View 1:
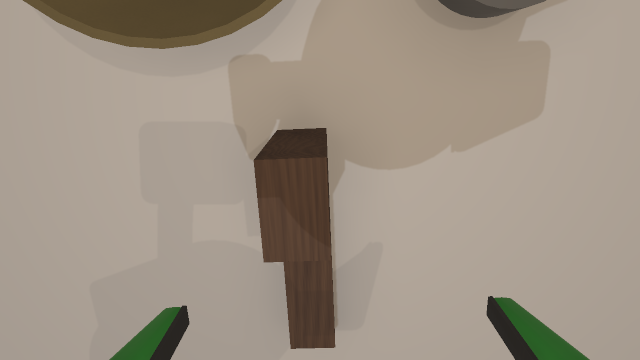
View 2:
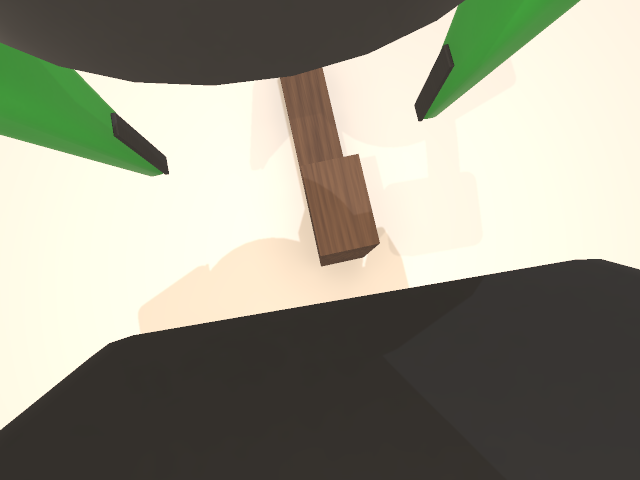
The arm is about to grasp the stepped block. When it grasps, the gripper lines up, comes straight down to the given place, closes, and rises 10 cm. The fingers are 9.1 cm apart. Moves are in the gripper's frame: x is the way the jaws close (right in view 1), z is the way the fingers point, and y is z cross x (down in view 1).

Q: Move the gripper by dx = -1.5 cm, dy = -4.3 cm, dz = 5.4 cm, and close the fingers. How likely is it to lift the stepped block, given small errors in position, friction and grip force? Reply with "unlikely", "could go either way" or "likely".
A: could go either way

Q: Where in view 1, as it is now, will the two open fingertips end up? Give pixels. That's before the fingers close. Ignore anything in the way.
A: (184, 145) and (404, 136)
